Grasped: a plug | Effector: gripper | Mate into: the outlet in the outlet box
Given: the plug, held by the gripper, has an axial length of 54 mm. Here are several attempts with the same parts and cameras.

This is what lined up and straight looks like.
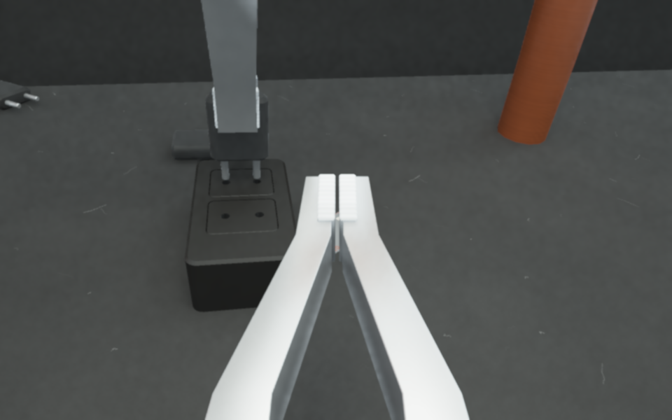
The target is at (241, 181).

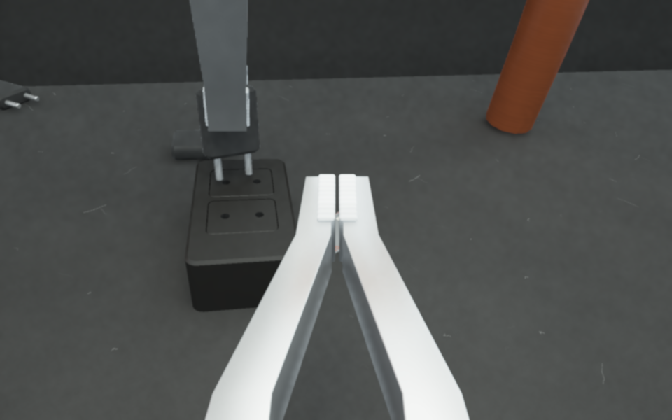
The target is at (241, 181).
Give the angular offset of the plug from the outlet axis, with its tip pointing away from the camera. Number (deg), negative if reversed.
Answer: -11.4

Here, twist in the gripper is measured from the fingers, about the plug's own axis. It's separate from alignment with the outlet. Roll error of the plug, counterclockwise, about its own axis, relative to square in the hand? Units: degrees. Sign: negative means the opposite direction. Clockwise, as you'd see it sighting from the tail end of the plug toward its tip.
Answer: 21.1

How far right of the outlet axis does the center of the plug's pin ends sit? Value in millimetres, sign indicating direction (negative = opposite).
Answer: -4.1

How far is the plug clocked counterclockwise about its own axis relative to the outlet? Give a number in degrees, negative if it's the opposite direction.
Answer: 20.7

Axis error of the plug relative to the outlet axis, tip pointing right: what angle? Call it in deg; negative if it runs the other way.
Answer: 1.5

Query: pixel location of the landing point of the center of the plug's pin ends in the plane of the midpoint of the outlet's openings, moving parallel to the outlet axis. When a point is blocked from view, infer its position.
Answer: (234, 182)

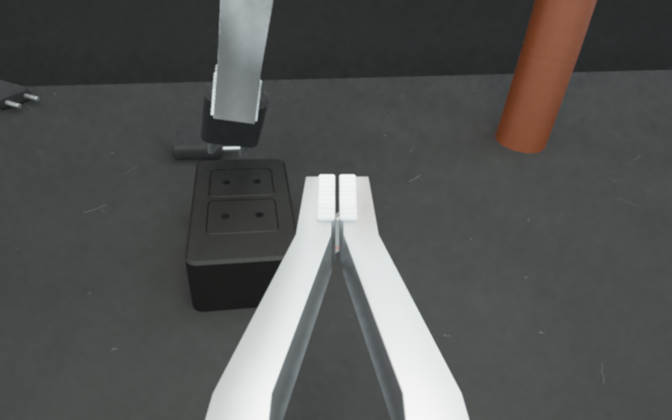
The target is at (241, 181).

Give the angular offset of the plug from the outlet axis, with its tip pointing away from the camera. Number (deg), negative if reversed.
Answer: 24.8

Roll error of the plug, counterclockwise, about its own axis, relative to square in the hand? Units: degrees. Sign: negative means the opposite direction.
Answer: 3.7

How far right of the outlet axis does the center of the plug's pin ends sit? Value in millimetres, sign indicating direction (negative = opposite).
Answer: -7.9

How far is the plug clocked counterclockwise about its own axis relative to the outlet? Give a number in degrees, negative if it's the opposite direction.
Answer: 0.0

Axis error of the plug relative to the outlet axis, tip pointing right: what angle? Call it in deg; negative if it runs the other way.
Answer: -8.8

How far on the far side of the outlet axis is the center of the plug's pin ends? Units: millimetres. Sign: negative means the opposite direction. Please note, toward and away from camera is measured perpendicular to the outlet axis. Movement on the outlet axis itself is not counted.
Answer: 12.8

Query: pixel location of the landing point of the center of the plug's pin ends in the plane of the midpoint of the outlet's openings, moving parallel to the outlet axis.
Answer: (228, 171)

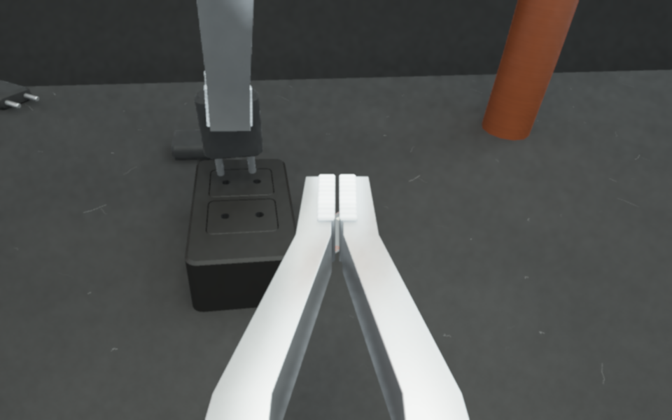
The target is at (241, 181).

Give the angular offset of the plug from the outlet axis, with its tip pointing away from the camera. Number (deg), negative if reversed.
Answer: 5.7

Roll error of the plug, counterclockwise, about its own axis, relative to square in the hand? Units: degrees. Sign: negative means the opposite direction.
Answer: -2.0

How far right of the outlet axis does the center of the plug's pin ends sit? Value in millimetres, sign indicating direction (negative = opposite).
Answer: -2.6

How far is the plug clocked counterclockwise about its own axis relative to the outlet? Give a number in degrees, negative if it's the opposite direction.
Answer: 1.1

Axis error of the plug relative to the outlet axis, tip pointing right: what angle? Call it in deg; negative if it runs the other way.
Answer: 2.9

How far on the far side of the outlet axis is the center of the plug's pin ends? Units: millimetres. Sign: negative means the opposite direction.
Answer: -0.2

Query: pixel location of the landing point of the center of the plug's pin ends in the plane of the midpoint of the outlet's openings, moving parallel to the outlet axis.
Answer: (237, 182)

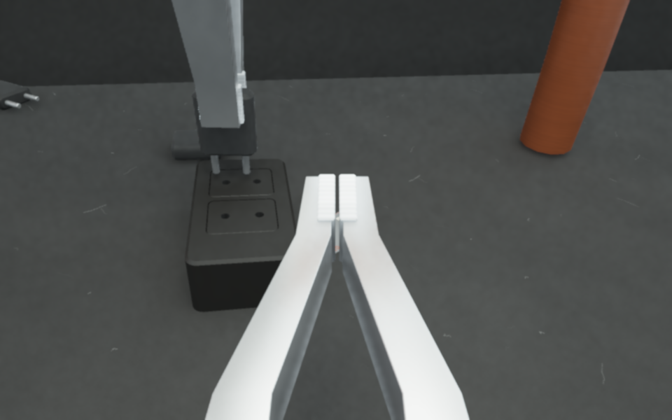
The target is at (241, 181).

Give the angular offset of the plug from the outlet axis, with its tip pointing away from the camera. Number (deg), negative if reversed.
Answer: 0.4

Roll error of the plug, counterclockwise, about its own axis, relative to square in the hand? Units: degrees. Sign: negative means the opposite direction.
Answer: 0.0

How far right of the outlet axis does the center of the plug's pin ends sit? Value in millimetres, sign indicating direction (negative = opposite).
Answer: -5.8

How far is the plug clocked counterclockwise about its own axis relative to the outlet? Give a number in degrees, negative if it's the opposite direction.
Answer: -7.0

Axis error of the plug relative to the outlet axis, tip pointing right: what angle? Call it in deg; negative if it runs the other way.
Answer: 1.6

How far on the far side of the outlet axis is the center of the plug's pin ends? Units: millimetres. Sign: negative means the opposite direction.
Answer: 7.6

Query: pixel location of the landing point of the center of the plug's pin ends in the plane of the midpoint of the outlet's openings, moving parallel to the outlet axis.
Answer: (231, 175)

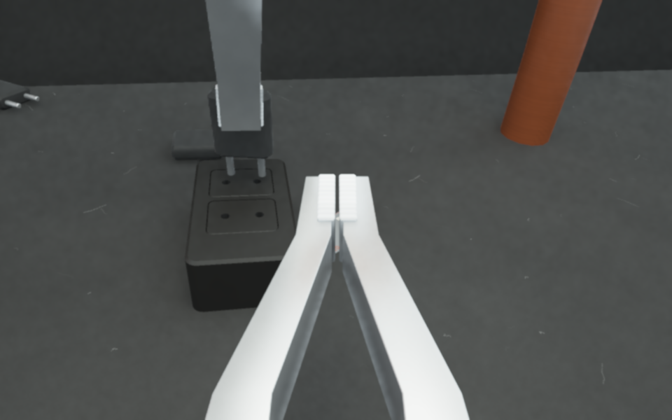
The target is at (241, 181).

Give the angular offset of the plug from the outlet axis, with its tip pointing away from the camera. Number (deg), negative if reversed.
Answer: 1.0

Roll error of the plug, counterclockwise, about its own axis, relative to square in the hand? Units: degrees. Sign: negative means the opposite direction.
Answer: -11.4

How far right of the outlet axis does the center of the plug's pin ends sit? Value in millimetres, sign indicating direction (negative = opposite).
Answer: 3.3

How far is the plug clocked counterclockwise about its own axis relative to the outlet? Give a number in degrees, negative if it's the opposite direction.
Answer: -11.4

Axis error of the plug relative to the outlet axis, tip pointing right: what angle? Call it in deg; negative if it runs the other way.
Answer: 2.0

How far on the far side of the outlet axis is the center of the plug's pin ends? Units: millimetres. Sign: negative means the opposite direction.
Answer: -1.9

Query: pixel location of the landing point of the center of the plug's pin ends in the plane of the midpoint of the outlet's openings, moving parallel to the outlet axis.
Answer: (247, 183)

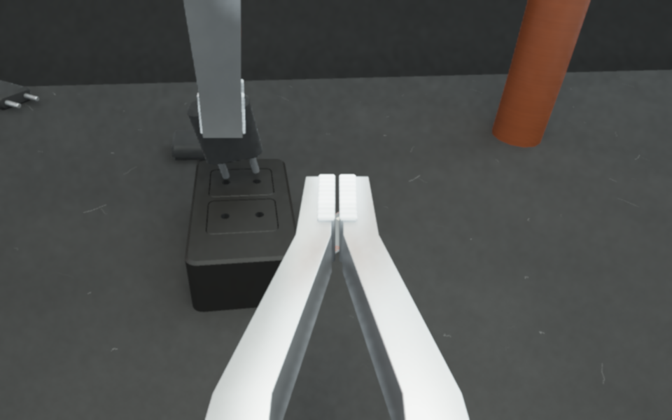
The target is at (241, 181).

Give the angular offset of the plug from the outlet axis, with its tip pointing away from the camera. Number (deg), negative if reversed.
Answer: 9.8

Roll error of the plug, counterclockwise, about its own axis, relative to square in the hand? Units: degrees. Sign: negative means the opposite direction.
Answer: -1.4

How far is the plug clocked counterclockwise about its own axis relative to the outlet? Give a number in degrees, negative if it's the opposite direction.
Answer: 0.0

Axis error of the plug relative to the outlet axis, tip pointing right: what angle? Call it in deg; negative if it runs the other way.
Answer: 11.4

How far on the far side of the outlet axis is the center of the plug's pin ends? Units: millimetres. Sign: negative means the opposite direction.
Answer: 5.0

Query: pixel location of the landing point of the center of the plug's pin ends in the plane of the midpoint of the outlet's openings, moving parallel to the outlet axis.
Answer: (241, 177)

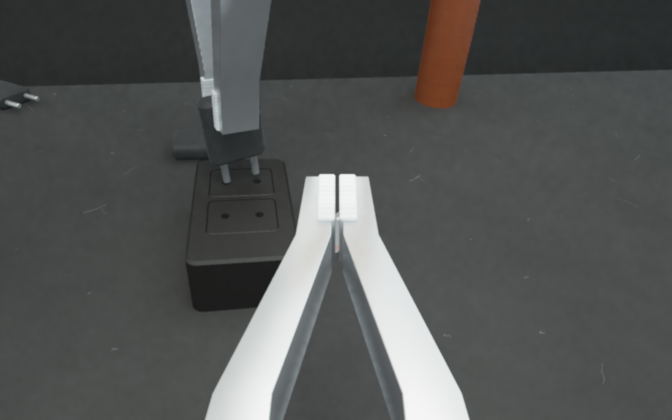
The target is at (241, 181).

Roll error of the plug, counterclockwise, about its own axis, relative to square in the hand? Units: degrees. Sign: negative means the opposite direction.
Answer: 0.1

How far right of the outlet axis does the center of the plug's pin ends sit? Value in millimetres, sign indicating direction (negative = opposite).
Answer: 0.2

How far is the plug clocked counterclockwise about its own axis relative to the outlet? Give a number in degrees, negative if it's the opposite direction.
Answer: 18.9

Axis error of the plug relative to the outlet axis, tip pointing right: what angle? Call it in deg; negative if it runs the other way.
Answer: 5.8

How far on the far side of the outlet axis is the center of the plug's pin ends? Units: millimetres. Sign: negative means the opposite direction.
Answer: 1.8

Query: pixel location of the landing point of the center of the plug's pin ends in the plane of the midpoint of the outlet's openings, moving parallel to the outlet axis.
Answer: (241, 180)
